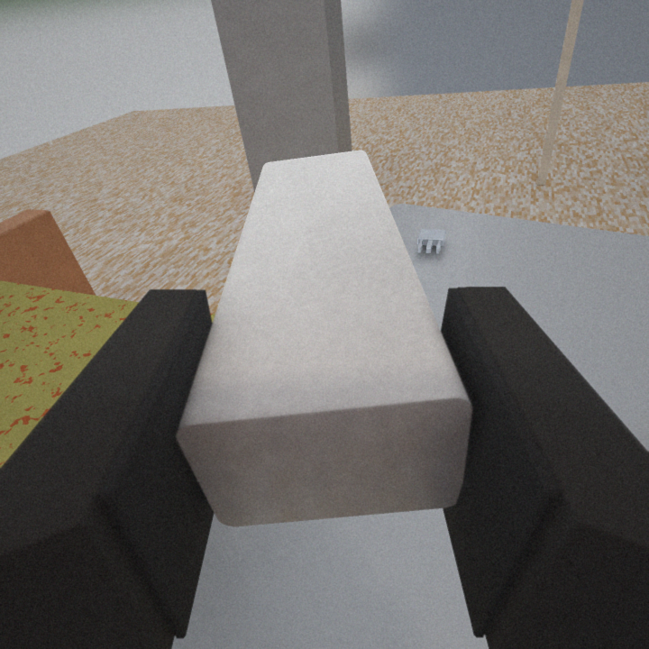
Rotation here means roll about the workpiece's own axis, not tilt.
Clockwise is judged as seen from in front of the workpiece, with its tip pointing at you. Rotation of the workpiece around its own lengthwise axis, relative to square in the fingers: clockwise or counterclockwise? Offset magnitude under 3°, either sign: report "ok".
Clockwise
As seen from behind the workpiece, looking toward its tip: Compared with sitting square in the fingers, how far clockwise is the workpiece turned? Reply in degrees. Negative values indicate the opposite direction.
-6.3
